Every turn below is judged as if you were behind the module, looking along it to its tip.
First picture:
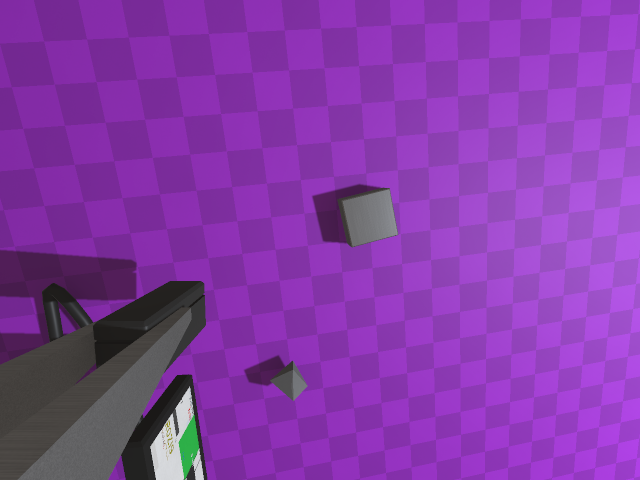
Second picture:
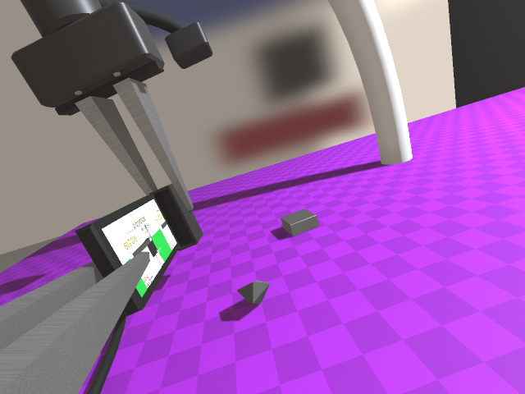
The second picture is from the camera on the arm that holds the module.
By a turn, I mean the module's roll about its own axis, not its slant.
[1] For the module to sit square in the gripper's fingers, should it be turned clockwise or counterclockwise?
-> clockwise

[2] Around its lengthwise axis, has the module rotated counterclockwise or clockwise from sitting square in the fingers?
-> counterclockwise
